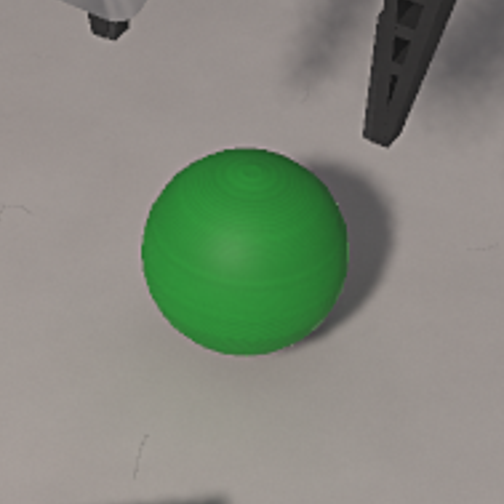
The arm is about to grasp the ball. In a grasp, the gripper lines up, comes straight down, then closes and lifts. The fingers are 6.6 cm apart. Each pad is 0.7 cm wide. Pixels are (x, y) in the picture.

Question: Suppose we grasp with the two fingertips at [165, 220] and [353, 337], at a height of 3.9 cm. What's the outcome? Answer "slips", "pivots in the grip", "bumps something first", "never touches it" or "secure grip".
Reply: bumps something first
